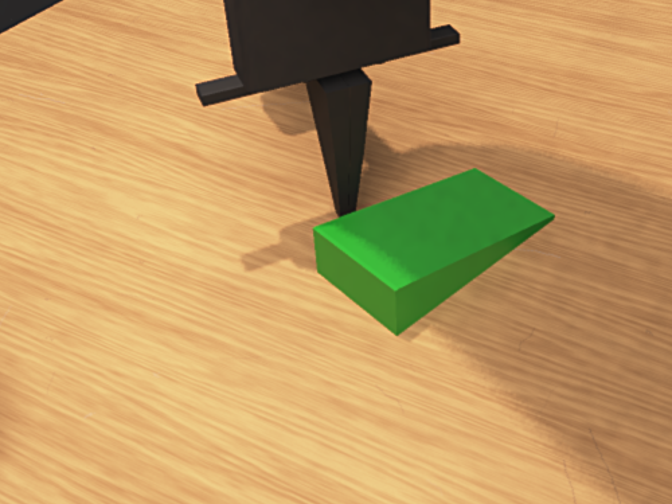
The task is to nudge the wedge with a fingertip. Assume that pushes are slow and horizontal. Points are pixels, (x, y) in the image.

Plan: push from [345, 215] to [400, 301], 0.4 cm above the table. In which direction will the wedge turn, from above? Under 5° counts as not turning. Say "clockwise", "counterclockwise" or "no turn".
counterclockwise
